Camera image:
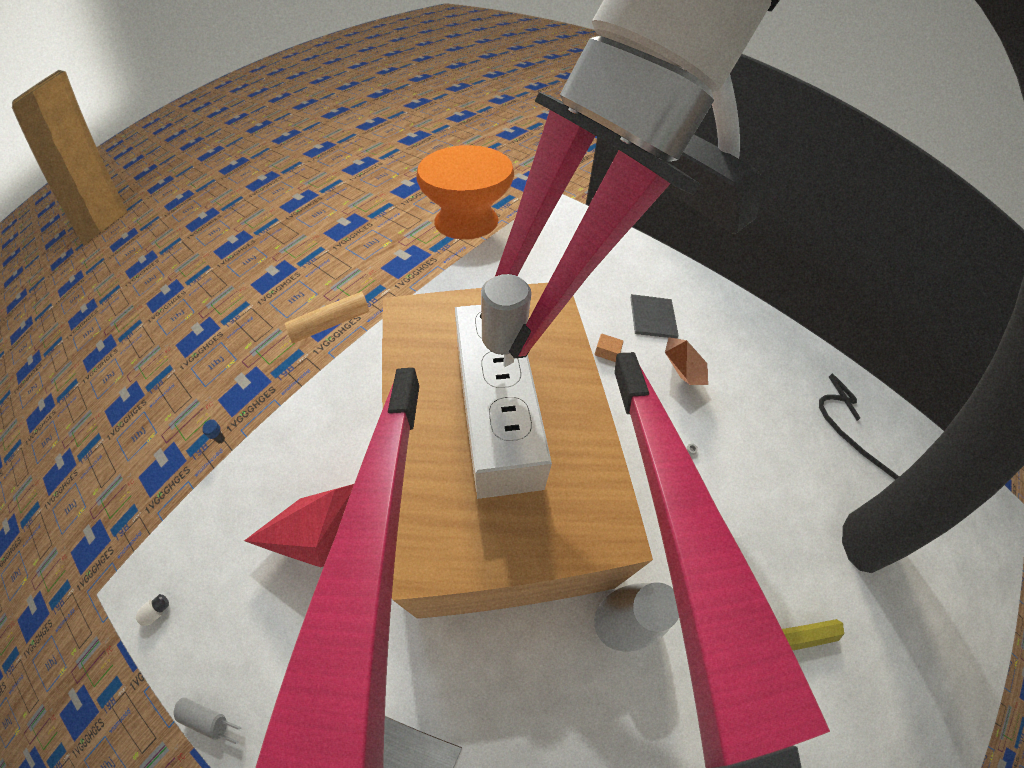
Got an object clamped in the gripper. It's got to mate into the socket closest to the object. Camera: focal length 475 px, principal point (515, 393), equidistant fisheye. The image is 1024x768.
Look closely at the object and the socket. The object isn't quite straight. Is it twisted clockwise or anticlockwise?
anticlockwise
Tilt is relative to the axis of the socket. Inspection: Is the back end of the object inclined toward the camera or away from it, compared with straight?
The back end is inclined 3° toward the camera.
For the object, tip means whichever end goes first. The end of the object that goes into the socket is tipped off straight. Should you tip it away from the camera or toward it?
toward
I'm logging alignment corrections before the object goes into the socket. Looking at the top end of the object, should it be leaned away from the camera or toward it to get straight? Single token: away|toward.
away
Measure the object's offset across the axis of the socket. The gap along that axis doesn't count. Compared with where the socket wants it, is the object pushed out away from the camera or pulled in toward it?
Pulled in
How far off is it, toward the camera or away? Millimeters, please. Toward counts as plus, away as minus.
+3.1 mm
